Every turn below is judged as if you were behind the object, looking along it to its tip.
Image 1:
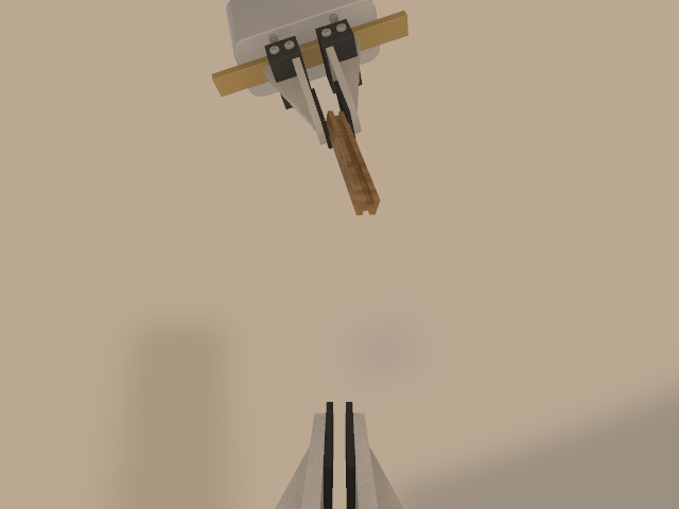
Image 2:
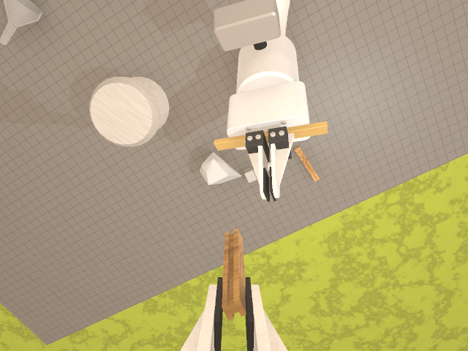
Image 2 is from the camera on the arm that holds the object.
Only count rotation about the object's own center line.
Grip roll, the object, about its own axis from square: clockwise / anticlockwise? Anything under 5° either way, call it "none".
Anticlockwise
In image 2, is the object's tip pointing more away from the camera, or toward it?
Away
